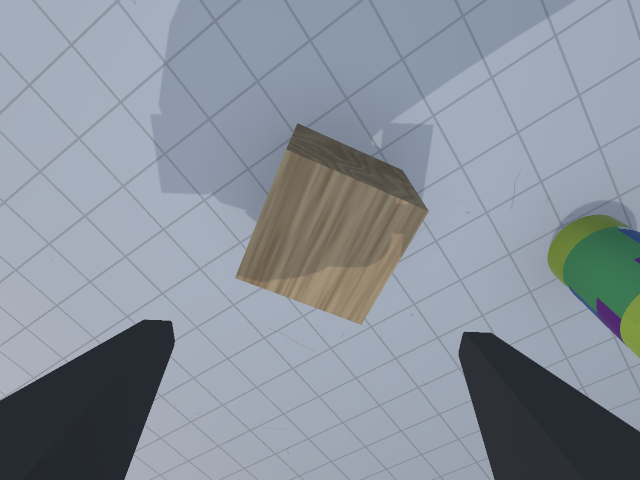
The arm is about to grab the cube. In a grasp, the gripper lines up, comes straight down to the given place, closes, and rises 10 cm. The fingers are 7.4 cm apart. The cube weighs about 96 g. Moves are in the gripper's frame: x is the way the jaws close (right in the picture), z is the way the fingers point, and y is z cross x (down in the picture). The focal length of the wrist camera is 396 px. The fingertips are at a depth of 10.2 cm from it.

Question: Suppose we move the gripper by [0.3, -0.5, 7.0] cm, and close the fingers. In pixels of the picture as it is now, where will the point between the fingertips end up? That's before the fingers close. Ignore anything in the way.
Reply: [327, 215]

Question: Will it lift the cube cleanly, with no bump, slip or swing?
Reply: Yes

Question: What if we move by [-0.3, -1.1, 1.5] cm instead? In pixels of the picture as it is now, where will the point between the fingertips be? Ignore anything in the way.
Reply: [307, 269]

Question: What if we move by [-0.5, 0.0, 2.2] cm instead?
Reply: [302, 289]
